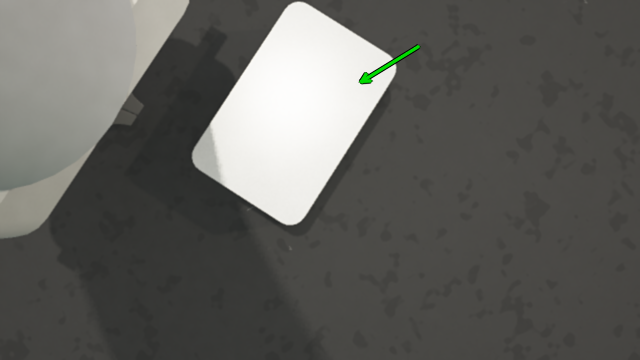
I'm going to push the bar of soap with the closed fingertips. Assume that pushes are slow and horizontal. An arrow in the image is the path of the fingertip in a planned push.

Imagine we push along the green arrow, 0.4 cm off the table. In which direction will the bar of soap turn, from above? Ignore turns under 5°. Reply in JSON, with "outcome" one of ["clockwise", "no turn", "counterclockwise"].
{"outcome": "no turn"}

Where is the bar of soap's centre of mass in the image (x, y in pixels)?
(296, 117)
